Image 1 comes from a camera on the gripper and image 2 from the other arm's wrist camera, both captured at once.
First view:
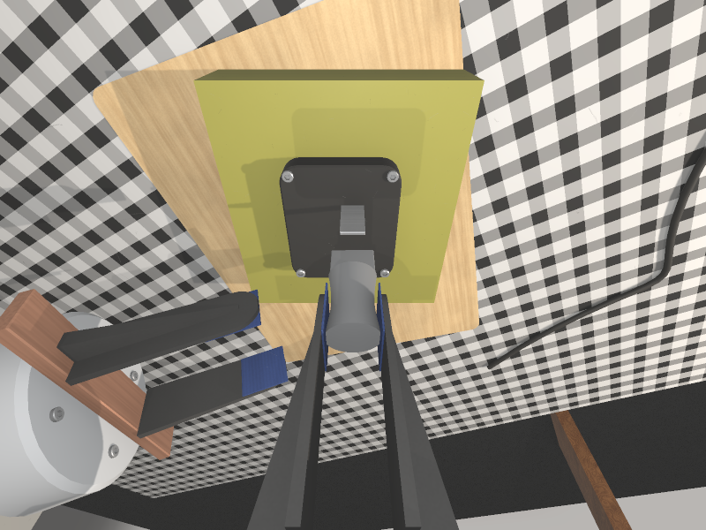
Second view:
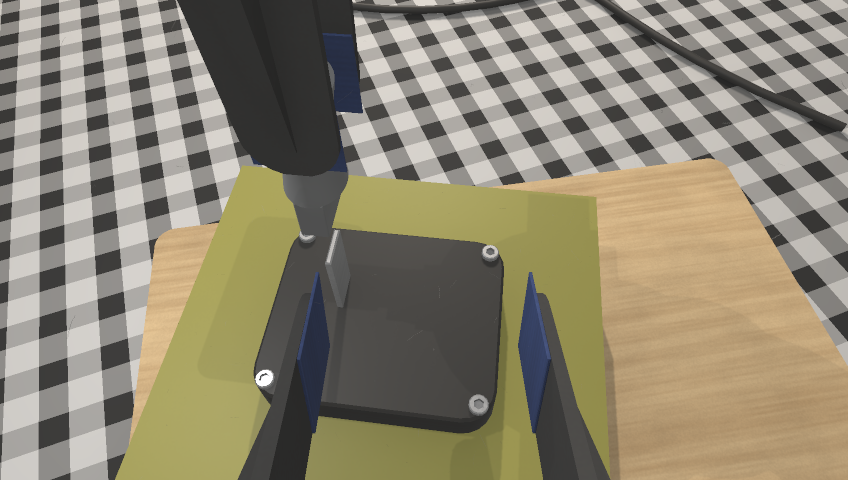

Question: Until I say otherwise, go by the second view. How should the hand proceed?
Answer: It's lined up and straight, so guide it straight on.
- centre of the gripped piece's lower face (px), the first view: [352, 256]
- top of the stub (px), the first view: [352, 234]
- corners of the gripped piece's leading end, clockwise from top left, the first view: [331, 249], [373, 249], [372, 263], [332, 263]
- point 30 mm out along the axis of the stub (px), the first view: [352, 272]
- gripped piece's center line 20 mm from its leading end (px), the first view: [352, 287]
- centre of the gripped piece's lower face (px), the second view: [323, 209]
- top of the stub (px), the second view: [332, 245]
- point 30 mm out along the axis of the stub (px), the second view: [315, 183]
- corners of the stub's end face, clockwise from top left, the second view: [334, 230], [338, 230], [329, 262], [326, 262]
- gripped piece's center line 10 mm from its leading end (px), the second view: [318, 186]
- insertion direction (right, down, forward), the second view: [0.02, 0.56, 0.83]
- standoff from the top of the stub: 18.6 mm
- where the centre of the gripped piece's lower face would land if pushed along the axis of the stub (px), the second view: [332, 245]
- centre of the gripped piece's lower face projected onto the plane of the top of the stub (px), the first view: [352, 234]

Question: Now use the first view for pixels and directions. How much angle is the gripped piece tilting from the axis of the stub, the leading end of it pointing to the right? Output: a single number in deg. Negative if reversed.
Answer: -0.2

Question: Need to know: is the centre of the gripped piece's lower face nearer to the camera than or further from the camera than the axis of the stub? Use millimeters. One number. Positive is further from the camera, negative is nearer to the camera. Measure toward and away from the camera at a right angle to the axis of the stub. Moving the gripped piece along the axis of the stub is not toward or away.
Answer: 0.1
